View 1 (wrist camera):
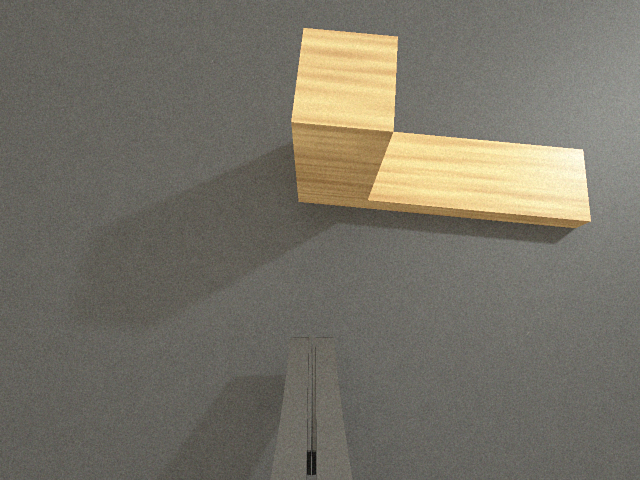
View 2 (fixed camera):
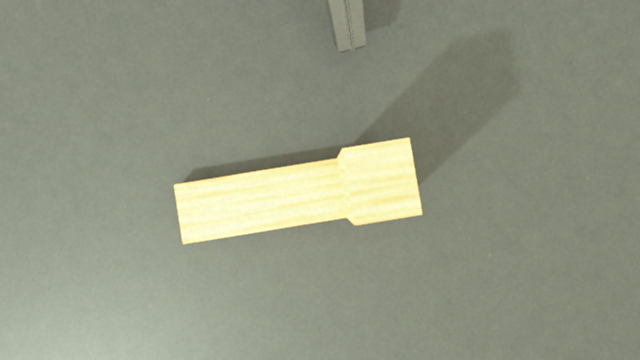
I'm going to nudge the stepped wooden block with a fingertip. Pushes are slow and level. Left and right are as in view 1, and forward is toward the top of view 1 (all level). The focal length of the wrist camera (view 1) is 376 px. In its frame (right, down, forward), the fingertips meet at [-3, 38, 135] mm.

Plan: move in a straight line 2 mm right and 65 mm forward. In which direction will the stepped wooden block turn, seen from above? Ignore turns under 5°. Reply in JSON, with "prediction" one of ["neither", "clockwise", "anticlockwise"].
{"prediction": "clockwise"}

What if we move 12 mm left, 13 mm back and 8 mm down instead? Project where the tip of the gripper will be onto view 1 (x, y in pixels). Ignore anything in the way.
[279, 382]

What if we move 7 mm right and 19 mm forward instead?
[330, 293]

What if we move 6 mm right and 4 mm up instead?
[329, 346]

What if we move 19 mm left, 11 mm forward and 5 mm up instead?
[258, 316]

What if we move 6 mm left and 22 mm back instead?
[293, 414]

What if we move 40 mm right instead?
[423, 346]
